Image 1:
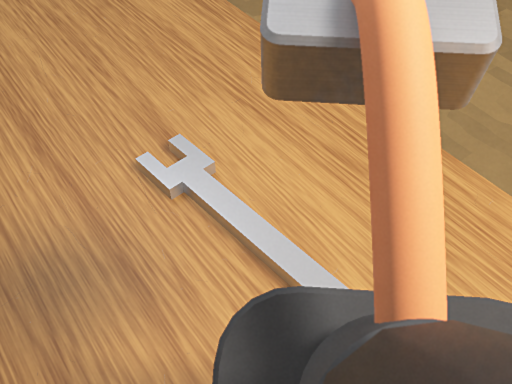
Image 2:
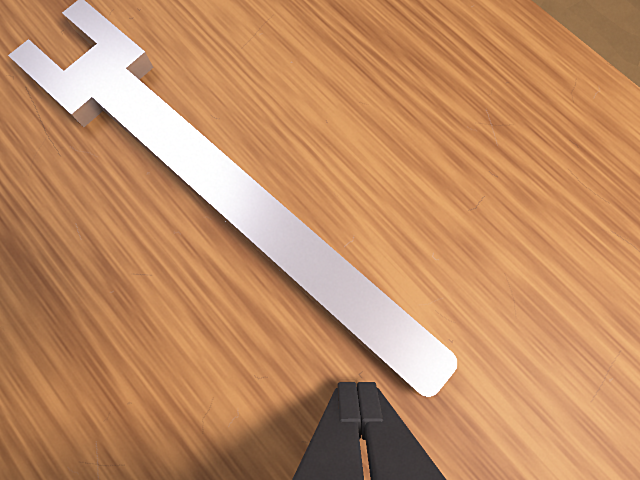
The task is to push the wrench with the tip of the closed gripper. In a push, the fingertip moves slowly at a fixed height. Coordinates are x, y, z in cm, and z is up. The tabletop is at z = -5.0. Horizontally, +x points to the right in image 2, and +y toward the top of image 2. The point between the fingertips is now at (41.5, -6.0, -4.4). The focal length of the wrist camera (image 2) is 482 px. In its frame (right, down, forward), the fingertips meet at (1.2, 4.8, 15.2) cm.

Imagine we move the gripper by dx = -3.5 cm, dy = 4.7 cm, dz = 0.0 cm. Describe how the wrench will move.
It slides along with almost no turn.

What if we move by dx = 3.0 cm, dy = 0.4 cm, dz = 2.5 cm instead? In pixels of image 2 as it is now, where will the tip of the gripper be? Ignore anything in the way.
(475, 377)
